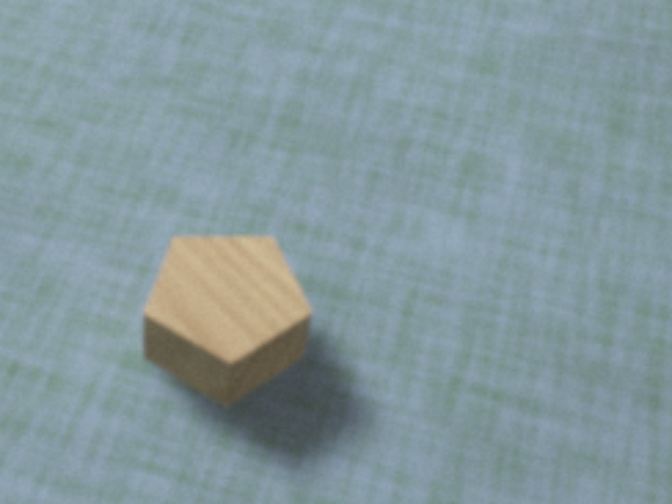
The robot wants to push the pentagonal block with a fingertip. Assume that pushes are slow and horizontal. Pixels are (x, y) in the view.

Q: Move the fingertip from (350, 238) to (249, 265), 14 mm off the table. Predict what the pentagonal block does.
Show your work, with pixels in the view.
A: In the view, it goes mostly left.
The center of mass is at (224, 314). Projected to the push's height, it's at (225, 302).
The push's line passes above the center of mass.
Pushing left, above the center of mass, turns it counterclockwise.
Answer: It slides, and turns counterclockwise by about 25° (seen from above).
